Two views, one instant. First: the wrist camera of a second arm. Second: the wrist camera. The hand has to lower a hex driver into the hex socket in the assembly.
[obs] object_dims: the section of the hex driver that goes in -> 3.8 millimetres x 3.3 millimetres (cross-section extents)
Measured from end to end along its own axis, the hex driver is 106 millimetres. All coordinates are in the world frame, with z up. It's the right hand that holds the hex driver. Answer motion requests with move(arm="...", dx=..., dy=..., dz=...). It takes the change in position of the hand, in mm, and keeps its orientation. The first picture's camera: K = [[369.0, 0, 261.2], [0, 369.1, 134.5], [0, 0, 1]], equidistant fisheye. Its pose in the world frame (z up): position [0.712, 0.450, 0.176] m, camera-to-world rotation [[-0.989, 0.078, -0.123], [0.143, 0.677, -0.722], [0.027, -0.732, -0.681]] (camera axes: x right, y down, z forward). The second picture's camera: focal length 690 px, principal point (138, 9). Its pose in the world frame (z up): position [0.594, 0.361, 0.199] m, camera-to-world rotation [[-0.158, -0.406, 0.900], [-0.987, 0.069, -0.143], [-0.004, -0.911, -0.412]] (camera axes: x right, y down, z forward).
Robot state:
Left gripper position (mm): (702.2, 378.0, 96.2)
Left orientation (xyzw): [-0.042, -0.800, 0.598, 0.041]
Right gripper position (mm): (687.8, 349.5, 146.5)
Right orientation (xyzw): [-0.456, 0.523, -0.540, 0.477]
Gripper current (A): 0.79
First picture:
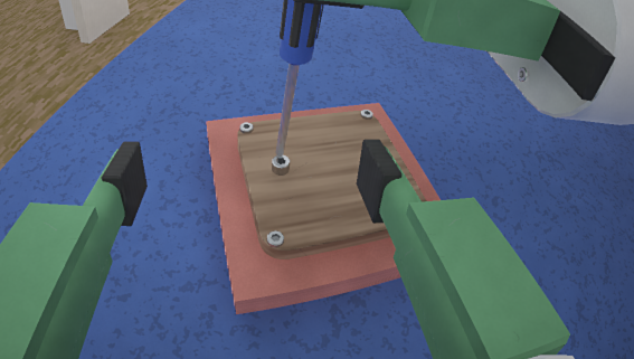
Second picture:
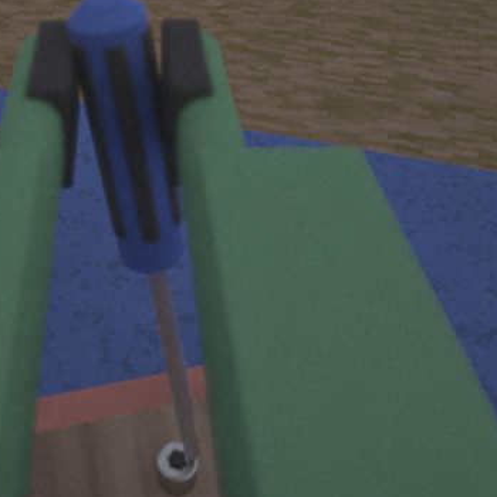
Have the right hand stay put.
move(arm="right", dx=0.0, dy=0.0, dz=0.0)
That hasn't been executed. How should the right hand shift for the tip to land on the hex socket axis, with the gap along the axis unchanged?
move(arm="right", dx=-0.3, dy=3.2, dz=0.0)
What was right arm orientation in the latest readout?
[-0.456, 0.523, -0.540, 0.477]
